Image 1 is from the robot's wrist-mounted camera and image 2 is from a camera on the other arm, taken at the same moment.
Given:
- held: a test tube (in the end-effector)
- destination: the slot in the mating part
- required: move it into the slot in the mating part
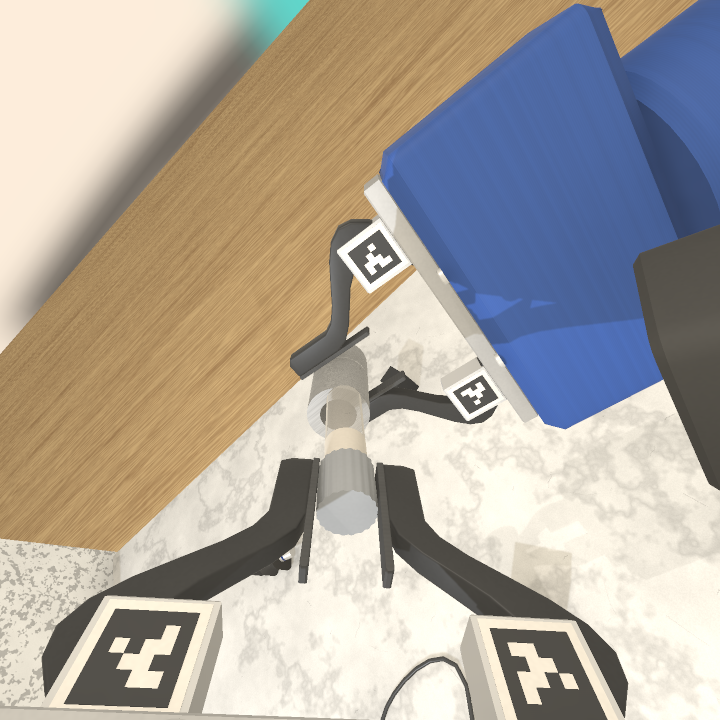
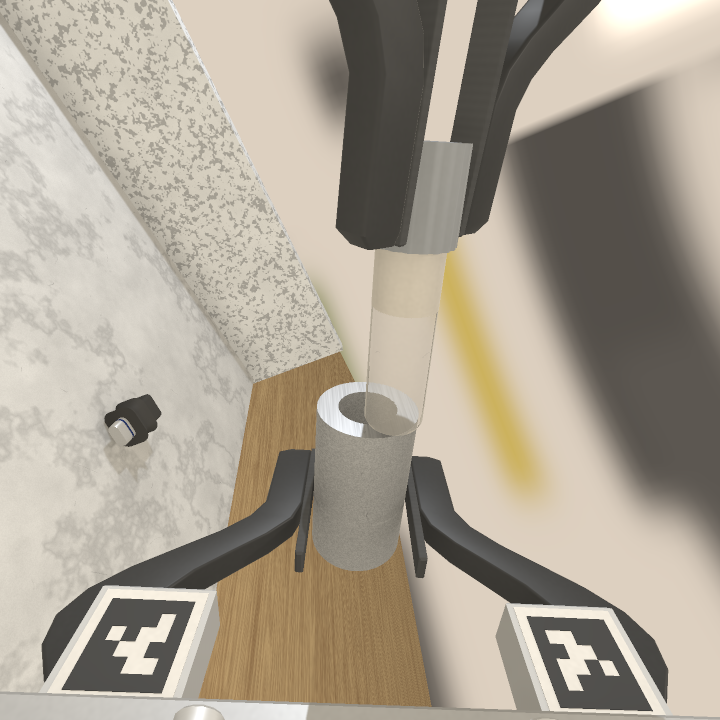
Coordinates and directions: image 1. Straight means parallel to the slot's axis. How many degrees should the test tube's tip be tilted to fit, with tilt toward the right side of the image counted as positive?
2°
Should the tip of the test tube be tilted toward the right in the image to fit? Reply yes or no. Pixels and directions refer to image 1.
yes
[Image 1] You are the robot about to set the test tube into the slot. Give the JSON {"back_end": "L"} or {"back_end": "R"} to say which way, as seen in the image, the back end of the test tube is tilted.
{"back_end": "R"}
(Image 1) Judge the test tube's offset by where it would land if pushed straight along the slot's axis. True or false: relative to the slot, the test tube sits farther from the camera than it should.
False
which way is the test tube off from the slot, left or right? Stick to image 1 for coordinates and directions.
right
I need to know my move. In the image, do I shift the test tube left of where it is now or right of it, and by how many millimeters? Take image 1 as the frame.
Left of it, 1.5 mm
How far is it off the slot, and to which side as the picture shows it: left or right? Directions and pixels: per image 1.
1.5 mm to the right
